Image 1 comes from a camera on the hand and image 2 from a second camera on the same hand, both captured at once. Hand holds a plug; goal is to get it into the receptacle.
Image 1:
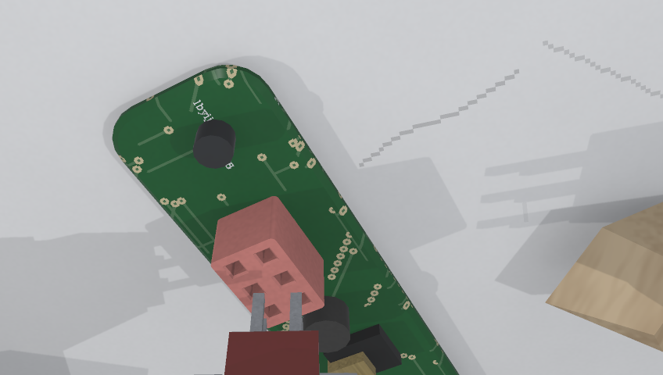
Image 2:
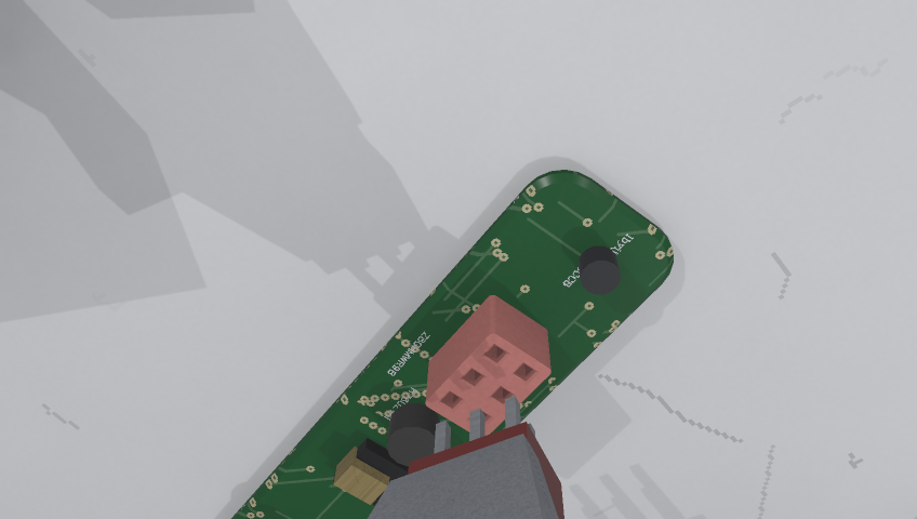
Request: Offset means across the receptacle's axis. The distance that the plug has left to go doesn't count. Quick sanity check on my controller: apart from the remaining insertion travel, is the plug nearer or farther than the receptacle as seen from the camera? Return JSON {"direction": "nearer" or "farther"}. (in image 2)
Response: {"direction": "farther"}

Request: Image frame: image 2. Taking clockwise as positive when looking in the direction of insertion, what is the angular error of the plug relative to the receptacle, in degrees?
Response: 27.5°
